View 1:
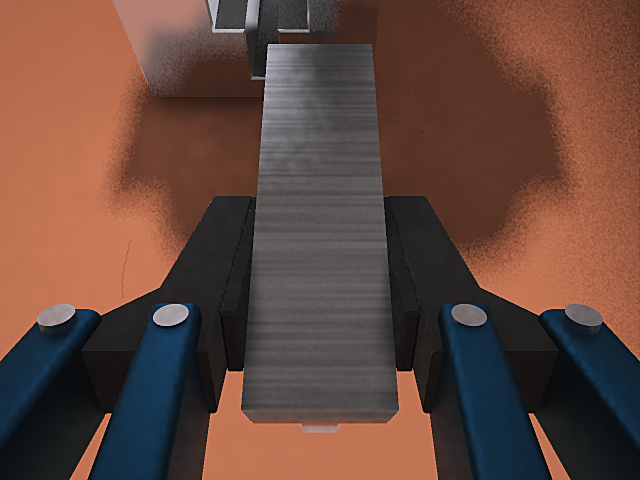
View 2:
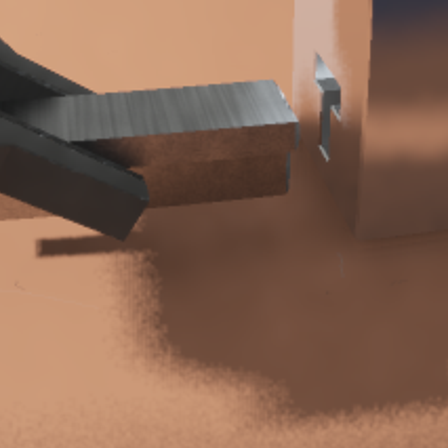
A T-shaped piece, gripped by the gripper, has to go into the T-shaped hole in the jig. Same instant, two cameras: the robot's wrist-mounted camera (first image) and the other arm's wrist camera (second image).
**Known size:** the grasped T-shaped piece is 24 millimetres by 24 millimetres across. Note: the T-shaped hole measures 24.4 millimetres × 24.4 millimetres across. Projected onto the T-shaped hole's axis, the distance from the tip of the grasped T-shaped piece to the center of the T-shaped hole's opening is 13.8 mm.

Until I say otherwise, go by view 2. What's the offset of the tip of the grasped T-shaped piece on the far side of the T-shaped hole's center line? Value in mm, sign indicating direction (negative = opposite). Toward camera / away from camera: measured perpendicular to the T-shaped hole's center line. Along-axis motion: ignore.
-13.7

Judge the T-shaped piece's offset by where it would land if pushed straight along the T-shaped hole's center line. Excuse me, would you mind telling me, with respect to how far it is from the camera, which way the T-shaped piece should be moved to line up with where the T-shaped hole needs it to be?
Farther from the camera

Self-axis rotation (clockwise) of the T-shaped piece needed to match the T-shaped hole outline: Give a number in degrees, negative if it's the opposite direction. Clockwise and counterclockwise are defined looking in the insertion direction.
0.0

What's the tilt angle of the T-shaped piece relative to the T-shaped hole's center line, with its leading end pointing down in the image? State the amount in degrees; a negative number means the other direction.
-0.2
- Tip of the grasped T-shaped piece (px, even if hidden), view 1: [320, 80]
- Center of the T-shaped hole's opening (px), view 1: [262, 43]
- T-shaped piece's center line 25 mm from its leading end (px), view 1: [320, 159]
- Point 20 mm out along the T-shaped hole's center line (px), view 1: [257, 98]
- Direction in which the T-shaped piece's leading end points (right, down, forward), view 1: [0.00, -0.89, 0.46]
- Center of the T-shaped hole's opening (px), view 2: [325, 111]
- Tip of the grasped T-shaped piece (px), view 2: [287, 143]
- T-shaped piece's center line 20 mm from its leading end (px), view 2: [206, 151]
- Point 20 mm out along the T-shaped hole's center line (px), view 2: [250, 118]
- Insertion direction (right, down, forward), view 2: [0.99, -0.07, 0.12]
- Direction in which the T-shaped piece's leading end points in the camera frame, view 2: [0.99, -0.08, 0.12]
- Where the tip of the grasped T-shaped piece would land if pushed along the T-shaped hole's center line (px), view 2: [342, 138]
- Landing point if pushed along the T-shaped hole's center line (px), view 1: [320, 42]

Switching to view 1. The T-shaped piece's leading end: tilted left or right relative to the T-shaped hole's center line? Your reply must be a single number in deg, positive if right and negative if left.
-0.2
